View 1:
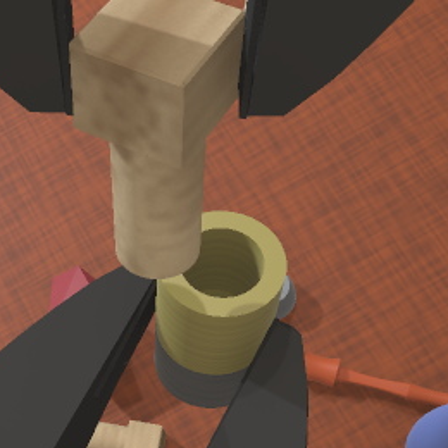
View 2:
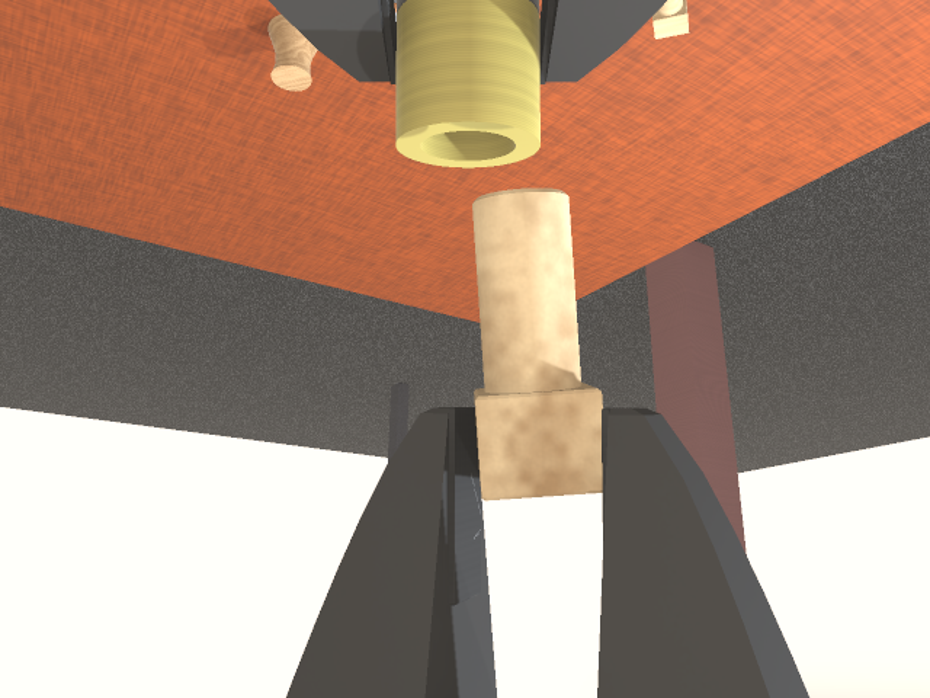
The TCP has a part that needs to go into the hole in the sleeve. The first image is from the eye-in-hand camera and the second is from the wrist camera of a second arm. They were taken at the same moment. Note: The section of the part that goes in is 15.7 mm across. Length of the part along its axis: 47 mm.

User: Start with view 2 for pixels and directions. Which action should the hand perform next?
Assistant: Tilt the part's rear end 4° left and 5° closer to the camera, pivoting on its leading end. Shift the part 8.8 mm left and 11.2 mm farther from the camera. Then push it straight in.
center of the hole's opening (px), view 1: (222, 262)
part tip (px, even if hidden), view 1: (157, 249)
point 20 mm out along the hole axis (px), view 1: (230, 196)
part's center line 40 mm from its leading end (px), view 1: (157, 67)
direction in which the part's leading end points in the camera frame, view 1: [0.03, 0.54, 0.84]
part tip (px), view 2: (520, 196)
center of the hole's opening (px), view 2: (468, 146)
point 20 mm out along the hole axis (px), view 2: (468, 258)
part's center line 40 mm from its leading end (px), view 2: (536, 442)
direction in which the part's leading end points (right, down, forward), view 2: [-0.07, -1.00, 0.00]
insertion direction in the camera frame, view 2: [0.00, -1.00, 0.07]
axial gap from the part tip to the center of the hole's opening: 12.0 mm
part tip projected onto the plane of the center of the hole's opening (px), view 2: (519, 124)
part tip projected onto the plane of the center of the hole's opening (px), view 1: (156, 286)
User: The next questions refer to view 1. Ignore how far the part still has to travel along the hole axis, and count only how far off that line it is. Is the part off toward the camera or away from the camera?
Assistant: toward the camera
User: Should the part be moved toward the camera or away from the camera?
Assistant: away from the camera
